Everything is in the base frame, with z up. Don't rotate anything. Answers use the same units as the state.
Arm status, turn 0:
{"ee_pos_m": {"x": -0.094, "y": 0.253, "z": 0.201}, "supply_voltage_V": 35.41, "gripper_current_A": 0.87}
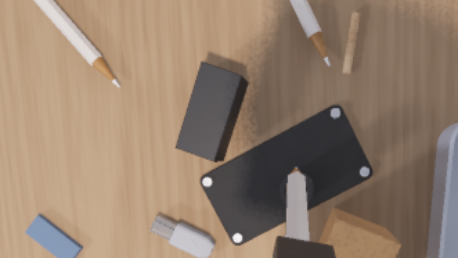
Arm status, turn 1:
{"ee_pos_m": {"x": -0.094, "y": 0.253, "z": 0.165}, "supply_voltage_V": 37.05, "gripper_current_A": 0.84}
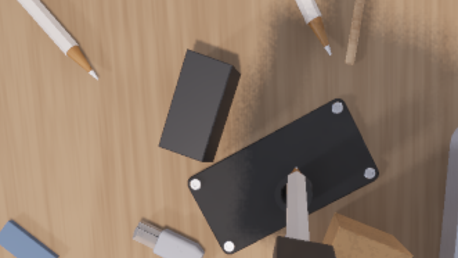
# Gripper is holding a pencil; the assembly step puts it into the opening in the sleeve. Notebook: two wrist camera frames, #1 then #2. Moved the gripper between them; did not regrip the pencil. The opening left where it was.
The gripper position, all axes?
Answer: {"x": -0.094, "y": 0.253, "z": 0.165}
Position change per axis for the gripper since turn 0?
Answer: {"x": 0.000, "y": 0.000, "z": -0.036}
